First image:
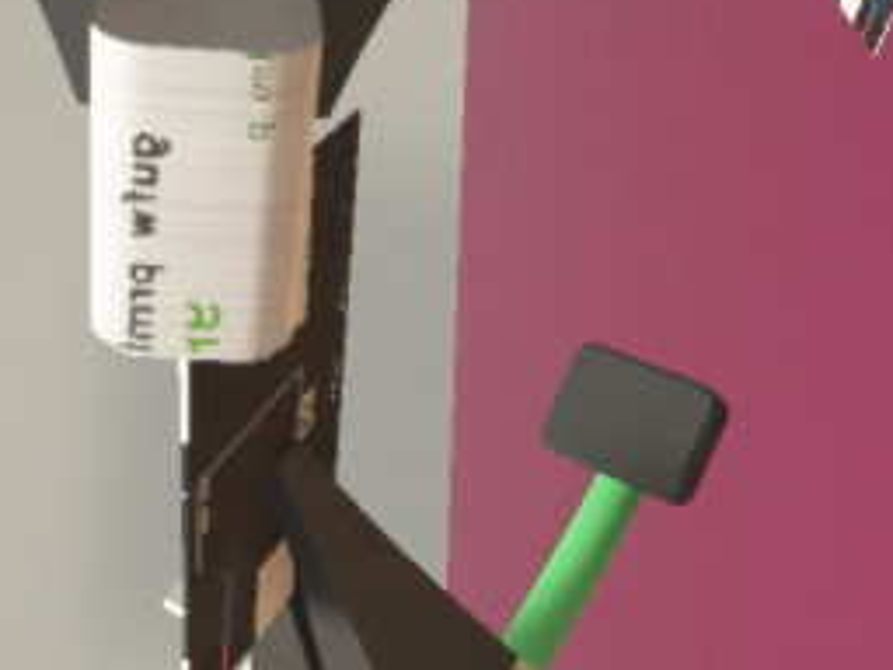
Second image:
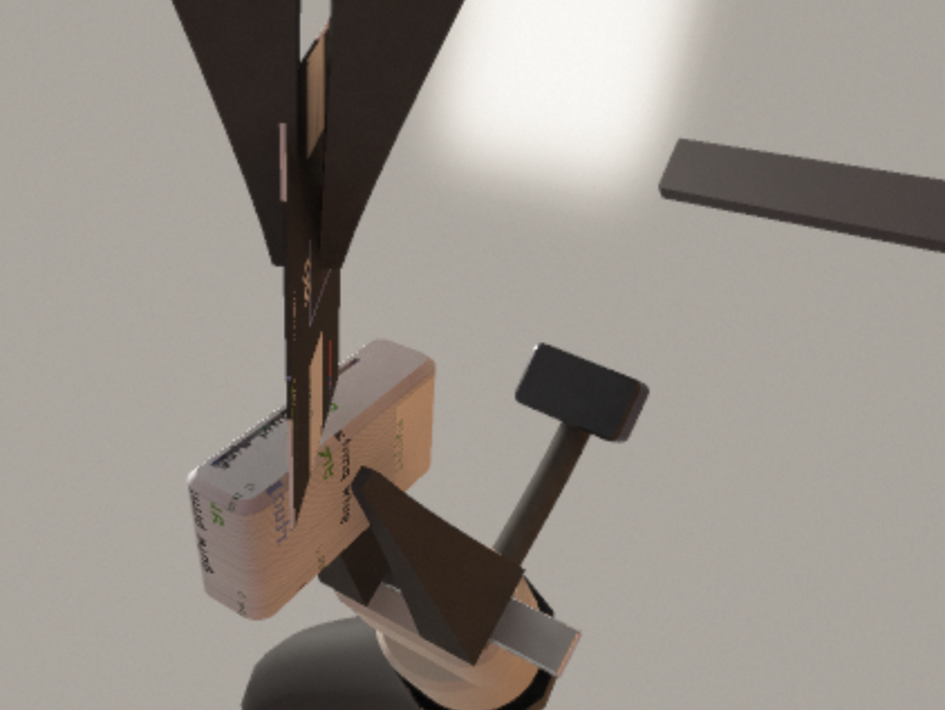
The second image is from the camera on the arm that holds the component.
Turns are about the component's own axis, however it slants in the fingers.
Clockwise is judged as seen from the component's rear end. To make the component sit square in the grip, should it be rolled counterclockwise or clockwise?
Counterclockwise

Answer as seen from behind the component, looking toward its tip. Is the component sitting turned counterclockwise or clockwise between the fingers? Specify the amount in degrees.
10 deg clockwise

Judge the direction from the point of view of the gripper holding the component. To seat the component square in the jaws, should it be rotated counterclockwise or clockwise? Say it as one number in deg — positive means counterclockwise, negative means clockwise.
10
